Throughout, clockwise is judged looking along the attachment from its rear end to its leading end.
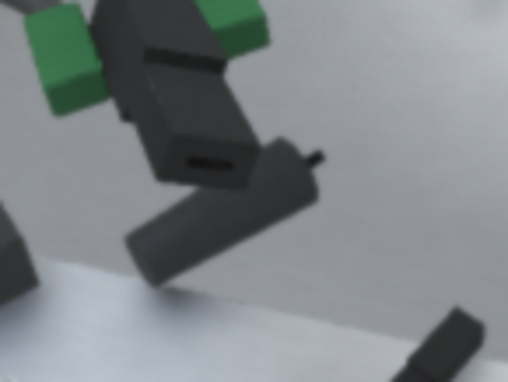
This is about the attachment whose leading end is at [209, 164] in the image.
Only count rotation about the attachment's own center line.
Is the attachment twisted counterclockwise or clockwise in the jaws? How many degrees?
31.4° counterclockwise
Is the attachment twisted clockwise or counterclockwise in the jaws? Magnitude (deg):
31.4° counterclockwise
